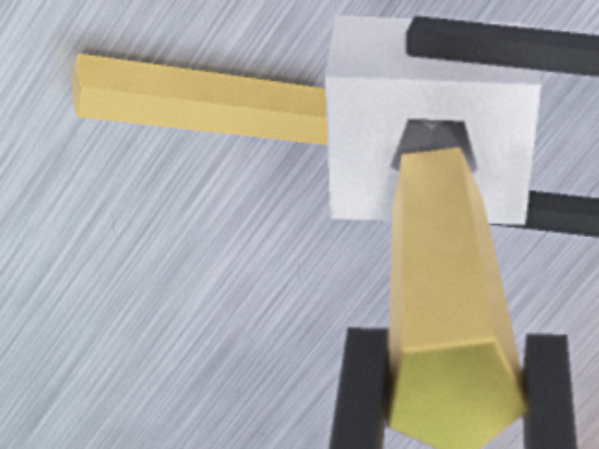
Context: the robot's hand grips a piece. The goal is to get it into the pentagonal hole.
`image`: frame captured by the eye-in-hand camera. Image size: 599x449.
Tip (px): (435, 189)
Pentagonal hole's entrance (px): (434, 155)
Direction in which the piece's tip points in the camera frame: [-0.05, -0.50, 0.86]
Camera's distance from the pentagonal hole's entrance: 23.4 cm
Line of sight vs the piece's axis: 18°
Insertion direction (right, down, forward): [-0.03, -0.66, 0.75]
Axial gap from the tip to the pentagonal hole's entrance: 15.8 mm
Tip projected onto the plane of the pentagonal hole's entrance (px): (434, 155)
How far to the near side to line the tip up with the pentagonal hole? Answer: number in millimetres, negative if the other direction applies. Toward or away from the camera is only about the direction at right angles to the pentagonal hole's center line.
0.0
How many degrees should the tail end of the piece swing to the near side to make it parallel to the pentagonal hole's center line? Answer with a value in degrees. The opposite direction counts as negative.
-11
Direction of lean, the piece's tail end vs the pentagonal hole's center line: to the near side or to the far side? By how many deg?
11° to the near side
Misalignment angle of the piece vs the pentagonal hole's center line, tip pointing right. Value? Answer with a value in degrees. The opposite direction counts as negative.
-1
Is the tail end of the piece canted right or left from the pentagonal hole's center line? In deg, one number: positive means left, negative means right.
-1
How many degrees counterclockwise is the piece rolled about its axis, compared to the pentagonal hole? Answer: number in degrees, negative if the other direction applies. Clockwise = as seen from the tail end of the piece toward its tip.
9
